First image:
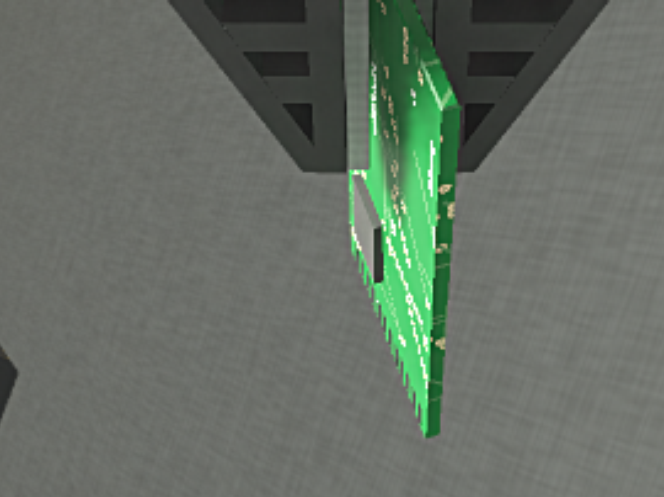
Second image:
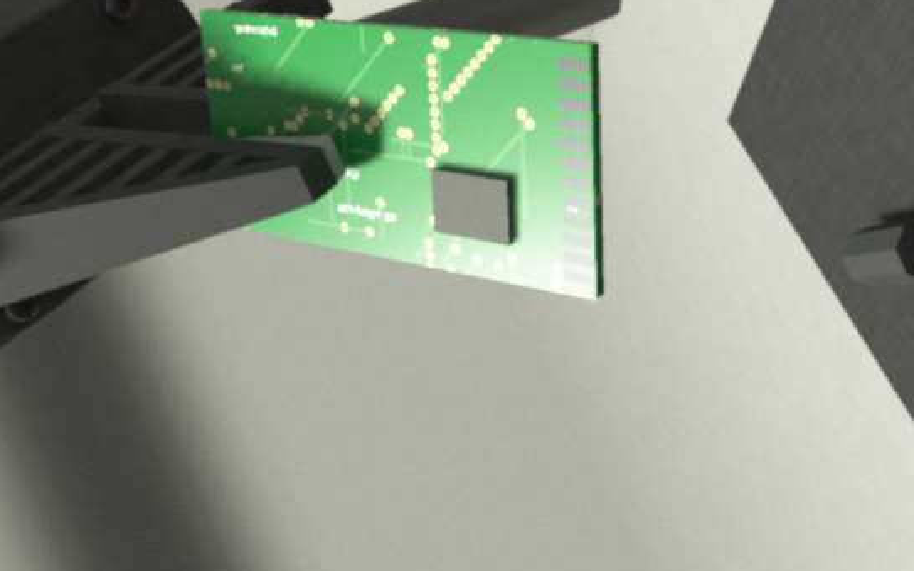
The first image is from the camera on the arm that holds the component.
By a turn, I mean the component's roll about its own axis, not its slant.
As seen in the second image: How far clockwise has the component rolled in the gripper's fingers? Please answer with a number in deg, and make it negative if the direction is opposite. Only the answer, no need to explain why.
19
